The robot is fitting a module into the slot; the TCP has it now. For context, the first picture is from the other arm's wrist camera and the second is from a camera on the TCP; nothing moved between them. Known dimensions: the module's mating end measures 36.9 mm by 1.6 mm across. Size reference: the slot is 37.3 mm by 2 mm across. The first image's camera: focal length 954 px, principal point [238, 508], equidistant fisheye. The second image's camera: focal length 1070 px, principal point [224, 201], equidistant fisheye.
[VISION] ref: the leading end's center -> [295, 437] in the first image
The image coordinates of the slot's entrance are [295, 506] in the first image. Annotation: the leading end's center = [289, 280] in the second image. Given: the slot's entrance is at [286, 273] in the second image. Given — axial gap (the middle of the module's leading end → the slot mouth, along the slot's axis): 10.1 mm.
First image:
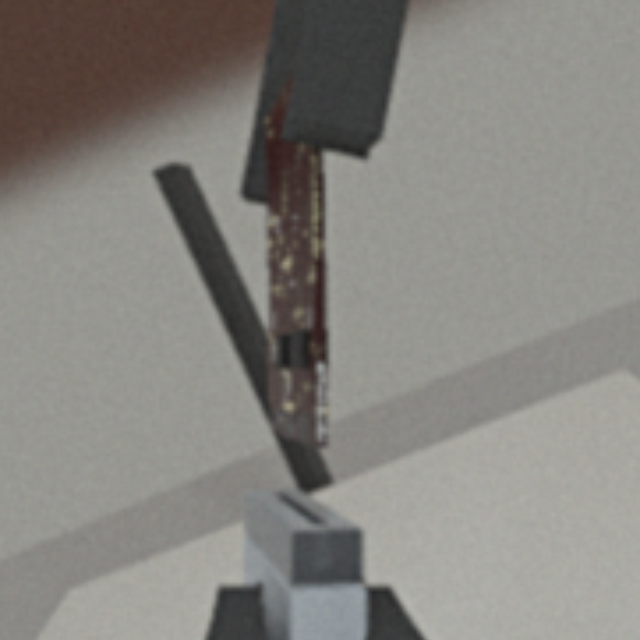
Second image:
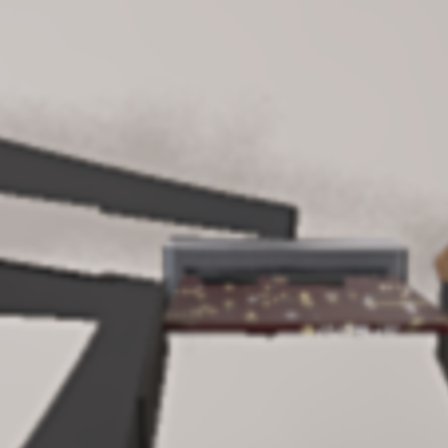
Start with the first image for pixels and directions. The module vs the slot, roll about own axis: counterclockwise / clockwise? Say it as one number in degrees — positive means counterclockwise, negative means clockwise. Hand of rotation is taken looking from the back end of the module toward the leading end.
0
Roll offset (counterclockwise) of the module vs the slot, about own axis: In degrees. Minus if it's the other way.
0
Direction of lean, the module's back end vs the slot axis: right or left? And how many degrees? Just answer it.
0°
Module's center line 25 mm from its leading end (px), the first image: [293, 267]
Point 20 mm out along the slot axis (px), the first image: [294, 370]
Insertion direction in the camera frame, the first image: [0.01, 0.99, 0.14]
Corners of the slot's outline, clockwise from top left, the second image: [184, 267], [388, 268], [388, 279], [183, 278]
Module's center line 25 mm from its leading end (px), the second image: [298, 299]
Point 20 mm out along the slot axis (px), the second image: [292, 287]
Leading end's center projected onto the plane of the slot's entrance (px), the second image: [286, 273]
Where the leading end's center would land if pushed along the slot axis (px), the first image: [295, 506]
